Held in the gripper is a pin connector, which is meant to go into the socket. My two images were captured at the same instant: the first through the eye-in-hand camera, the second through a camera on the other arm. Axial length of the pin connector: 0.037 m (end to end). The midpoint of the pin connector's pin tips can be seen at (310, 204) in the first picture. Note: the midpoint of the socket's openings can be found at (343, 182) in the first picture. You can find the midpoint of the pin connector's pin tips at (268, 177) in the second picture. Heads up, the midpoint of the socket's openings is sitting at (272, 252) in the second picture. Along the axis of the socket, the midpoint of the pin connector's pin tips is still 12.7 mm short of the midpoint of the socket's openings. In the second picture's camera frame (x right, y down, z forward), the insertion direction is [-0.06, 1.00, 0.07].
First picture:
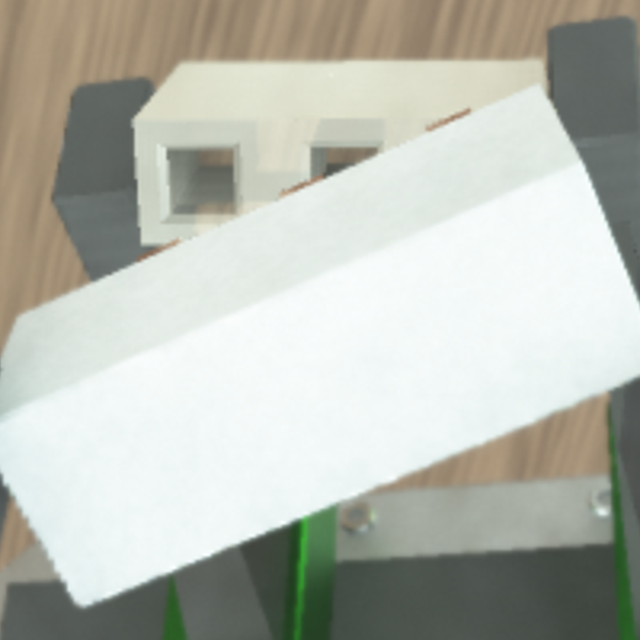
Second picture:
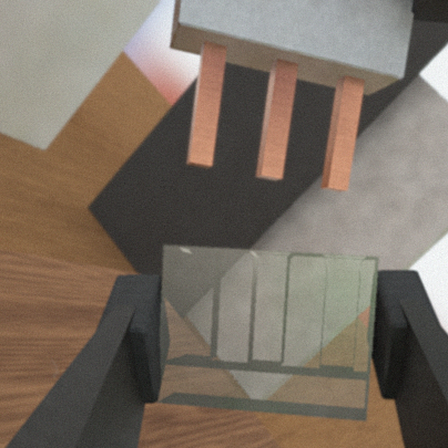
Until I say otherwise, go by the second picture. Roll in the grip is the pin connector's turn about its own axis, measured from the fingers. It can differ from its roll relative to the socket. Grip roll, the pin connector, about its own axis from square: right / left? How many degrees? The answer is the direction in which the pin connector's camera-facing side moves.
right, 23°
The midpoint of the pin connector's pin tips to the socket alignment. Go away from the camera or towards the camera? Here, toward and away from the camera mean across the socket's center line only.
towards
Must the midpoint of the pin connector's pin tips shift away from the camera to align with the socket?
no
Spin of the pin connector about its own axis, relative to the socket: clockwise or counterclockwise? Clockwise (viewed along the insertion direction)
counterclockwise
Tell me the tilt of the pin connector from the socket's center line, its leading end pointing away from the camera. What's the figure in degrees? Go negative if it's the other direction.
3
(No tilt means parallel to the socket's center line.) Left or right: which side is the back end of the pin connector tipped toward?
Right
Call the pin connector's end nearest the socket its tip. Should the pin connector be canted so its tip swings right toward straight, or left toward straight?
Right
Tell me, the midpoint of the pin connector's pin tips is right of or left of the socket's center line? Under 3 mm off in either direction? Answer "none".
none
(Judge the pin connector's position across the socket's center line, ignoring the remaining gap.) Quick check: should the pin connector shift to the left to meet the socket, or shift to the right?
It should shift to the right.
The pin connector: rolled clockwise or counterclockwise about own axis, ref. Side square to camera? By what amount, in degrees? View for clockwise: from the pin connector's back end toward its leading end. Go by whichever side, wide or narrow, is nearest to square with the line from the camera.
counterclockwise, 15°
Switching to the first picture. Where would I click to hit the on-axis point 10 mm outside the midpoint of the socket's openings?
(335, 214)
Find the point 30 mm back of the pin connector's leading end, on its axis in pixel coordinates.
(314, 352)
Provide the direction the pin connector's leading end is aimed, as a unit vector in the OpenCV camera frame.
[-0.01, -0.43, 0.91]
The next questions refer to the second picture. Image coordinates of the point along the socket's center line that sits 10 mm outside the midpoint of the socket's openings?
(276, 192)
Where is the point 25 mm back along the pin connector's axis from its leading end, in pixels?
(290, 23)
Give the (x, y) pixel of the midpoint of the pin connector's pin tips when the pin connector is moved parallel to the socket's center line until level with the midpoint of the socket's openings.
(264, 252)
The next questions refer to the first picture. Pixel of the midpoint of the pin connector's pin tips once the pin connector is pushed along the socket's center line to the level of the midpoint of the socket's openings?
(323, 164)
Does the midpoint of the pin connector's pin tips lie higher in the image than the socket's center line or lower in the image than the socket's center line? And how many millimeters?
higher, 1.5 mm
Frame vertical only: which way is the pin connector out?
Toward the top
